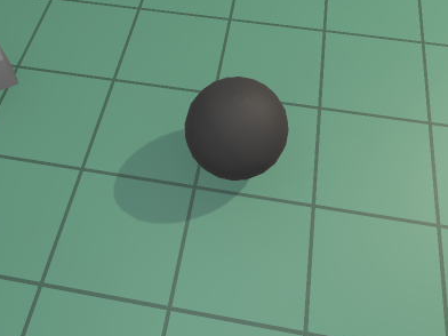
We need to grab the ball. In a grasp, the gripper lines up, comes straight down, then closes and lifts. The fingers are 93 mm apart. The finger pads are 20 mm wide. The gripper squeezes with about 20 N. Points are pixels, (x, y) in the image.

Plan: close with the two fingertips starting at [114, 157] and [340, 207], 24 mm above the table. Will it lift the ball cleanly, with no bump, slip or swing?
No
